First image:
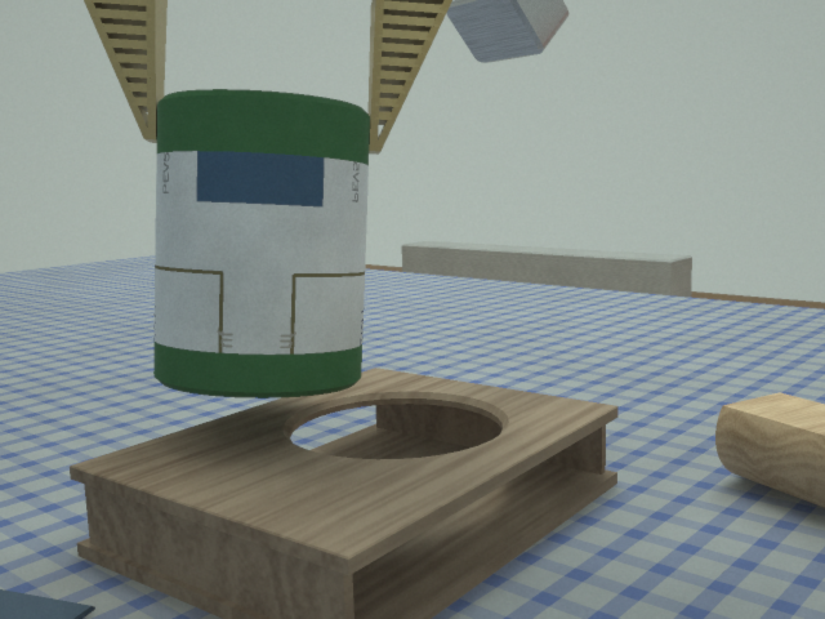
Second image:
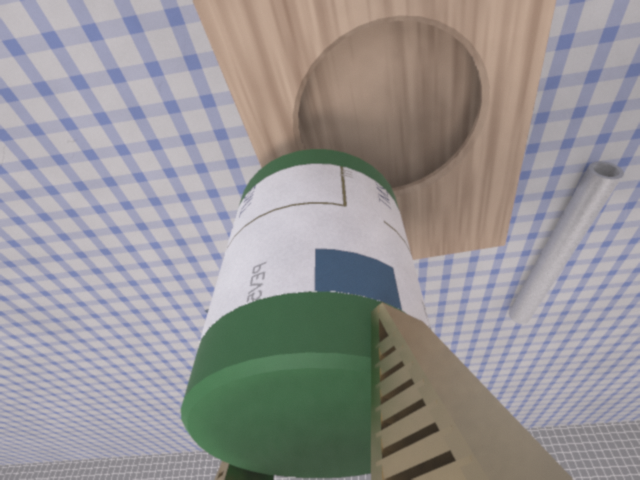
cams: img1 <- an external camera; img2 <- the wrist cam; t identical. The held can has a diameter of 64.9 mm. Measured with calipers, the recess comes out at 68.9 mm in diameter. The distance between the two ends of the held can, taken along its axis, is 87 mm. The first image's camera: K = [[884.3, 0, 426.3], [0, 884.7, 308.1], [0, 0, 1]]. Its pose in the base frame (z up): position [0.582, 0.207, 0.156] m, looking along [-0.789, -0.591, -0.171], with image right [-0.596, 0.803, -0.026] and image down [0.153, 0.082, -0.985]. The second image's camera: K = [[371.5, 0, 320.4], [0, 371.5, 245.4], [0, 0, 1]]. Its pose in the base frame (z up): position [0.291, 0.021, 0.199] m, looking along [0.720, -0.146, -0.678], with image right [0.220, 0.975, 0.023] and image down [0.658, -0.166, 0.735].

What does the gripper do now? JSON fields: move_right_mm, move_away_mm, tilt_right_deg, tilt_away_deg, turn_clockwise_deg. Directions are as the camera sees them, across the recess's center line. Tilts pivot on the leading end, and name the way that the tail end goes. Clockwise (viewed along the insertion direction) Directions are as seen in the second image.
{"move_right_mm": 32.4, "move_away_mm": -28.7, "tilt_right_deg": 0, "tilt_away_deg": 6, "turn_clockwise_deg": 0}
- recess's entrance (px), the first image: [396, 421]
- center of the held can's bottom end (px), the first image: [259, 380]
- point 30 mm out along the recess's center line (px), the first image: [393, 330]
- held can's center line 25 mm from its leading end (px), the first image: [261, 302]
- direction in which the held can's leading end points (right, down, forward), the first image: [-0.04, 1.00, 0.09]
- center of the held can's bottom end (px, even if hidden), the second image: [318, 218]
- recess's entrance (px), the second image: [389, 124]
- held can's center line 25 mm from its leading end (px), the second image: [318, 259]
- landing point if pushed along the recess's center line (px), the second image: [317, 195]
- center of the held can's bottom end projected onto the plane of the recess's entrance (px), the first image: [262, 425]
